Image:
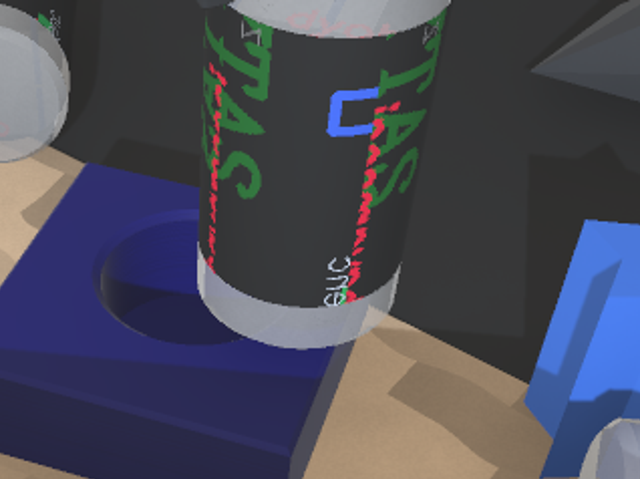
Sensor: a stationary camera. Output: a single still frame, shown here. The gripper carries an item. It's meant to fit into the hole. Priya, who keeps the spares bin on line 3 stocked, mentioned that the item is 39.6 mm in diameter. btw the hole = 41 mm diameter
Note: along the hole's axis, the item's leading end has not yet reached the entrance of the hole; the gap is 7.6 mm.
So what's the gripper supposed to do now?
Shift the item 21 mm left and 12 mm away from the camera. Then slide it straight in.
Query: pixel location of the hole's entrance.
(196, 273)
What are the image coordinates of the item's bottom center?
(295, 287)
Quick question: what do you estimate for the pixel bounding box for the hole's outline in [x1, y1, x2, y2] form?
[100, 214, 291, 339]
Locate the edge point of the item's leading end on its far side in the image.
(296, 232)
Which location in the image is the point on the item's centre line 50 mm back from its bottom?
(321, 59)
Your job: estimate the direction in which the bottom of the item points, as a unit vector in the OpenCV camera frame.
[-0.02, 0.64, 0.77]
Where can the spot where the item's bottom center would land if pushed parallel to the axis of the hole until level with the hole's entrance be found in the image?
(291, 316)
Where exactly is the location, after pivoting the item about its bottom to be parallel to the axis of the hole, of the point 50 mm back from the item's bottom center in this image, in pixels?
(321, 59)
